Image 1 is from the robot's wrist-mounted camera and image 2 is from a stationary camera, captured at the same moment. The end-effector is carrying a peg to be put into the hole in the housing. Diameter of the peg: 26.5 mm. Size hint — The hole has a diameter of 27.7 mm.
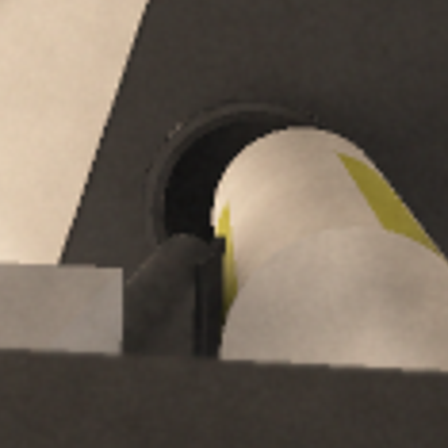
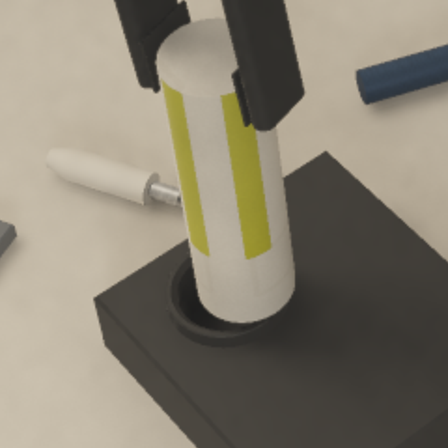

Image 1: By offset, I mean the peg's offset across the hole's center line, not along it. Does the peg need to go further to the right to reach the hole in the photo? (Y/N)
N
